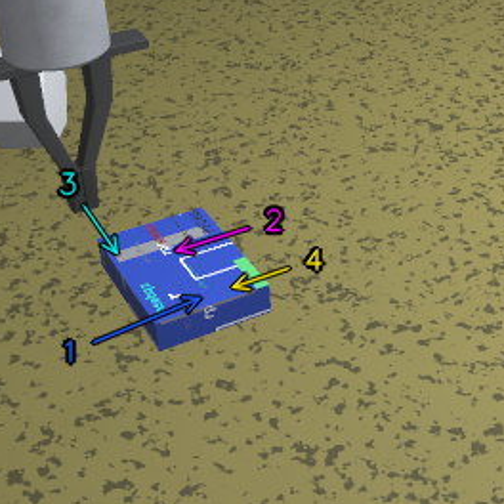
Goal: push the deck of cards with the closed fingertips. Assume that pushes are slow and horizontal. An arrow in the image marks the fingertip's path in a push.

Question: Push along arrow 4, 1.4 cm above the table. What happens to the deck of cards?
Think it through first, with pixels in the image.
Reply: The push goes from (288, 268) to (233, 287).
In the image, it goes mostly left.
The center of mass is at (181, 274). Projected to the push's height, it's at (181, 268).
The push's line passes below the center of mass.
Pushing left, below the center of mass, turns it clockwise.
Answer: It slides, and turns clockwise by about 20° (seen from above).
